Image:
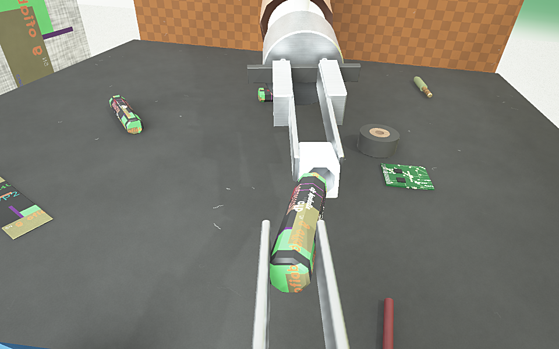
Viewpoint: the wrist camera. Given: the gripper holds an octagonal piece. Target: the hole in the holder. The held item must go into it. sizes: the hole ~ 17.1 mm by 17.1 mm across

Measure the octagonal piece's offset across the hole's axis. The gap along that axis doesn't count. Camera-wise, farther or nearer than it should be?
Nearer
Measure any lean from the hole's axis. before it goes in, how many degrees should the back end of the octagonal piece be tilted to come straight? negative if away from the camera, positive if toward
-3°
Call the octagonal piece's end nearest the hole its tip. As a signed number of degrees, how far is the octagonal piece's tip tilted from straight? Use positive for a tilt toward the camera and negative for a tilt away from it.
-3°
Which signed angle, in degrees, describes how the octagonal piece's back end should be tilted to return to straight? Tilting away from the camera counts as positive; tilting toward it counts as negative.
+3°
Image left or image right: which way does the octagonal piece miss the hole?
Image left
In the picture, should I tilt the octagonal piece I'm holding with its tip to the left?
Yes
